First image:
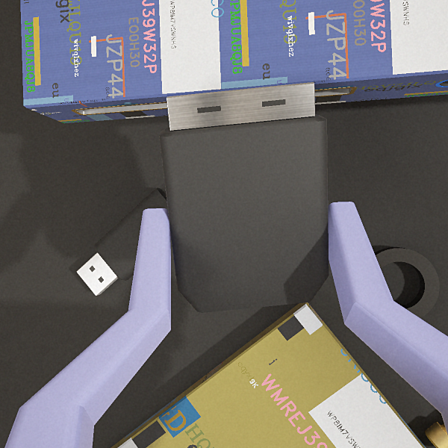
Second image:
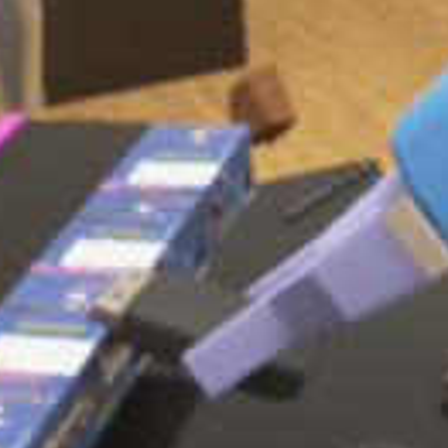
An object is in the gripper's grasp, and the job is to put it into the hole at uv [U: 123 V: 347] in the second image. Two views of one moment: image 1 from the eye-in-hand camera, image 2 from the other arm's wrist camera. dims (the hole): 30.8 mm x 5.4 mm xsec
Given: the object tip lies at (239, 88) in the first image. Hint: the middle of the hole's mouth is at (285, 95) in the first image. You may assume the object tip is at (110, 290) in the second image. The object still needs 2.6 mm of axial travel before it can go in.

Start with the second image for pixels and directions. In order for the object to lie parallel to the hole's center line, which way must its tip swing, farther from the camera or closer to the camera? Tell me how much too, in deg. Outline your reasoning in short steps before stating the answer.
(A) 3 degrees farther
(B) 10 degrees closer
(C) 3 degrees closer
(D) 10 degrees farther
If it were straight, the object would be seen about 69° from end-on
It's seen about 79° from end-on
Its back end leans 79 - 69 = 10° farther from the camera, so its tip points closer to the camera
Answer: D
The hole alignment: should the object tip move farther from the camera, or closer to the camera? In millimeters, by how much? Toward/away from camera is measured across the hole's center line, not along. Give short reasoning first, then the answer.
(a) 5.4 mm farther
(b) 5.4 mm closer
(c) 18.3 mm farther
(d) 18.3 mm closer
The second image: tip at (110, 290), hole at (123, 347)
The first image: tip at (239, 88), hole at (285, 95)
Let g be the gap along the axis, d the offset away from the second image's camera, and s the offset downward in the second image
s ≈ -13.1 mm
In the second image it looks -4.0 mm out along the axis: 0.94 g + 0.35 d + 0.01 s = -4.0
In the first image it looks -9.2 mm across the axis (right is positive): 0.86 d - 0.5 s = -9.2
Solving: g = 2.7 mm, d = -18.3 mm
Answer: c
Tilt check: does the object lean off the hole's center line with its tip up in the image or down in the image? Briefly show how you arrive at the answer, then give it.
Tip at (110, 290)
30 mm back along its center line: (232, 336)
If it were straight, that would be at (236, 298)
The difference has a component of 38.6 px down in the image
At about 4.49 px/mm, that's 38.6 / 4.49 = 8.6 mm
Its back end leans asin(8.6 / 30) = 17° that way, so its tip points up in the image
Answer: Up
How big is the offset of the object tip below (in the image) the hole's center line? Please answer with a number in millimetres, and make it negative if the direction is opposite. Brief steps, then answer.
Tip at (110, 290), hole at (123, 347)
Gap along the axis ≈ 2.6 mm
Pushed straight in, it lands at (99, 289)
Its miss has a component of 55.8 px up in the image
Scale that way ≈ 4.26 px/mm
Offset = 55.8 / 4.26 = 13.1 mm
Answer: -13.1
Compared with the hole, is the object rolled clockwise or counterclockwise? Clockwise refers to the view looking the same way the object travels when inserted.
Clockwise
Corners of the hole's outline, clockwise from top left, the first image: (220, 98), (352, 87), (349, 93), (223, 103)
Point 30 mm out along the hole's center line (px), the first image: (289, 219)
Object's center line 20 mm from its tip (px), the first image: (245, 182)
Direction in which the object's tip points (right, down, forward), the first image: [-0.09, -0.94, -0.31]
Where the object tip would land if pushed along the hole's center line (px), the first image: (238, 75)
